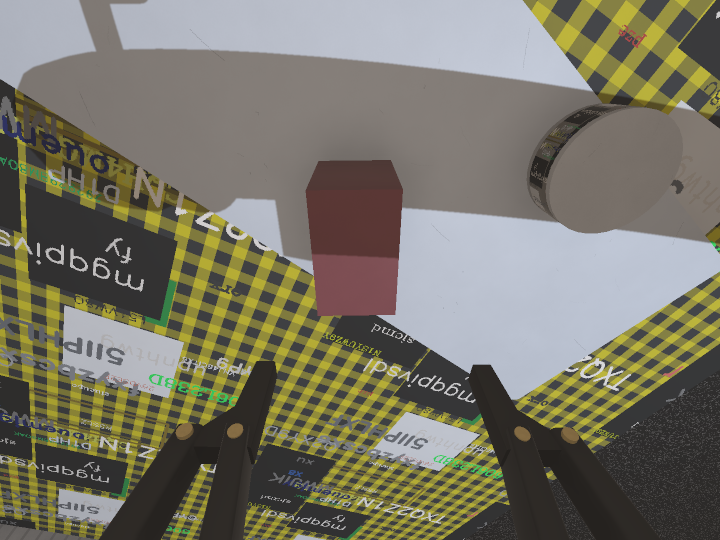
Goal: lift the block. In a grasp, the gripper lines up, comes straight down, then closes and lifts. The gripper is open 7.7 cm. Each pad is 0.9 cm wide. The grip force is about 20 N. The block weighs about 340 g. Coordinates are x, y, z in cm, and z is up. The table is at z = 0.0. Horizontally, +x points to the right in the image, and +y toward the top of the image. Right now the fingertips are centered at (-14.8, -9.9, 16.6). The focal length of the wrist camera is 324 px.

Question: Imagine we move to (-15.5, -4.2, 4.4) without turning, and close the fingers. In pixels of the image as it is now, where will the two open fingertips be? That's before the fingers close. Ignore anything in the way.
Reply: (295, 153) and (417, 157)

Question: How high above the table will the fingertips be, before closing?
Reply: 4.4 cm

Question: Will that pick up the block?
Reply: No.
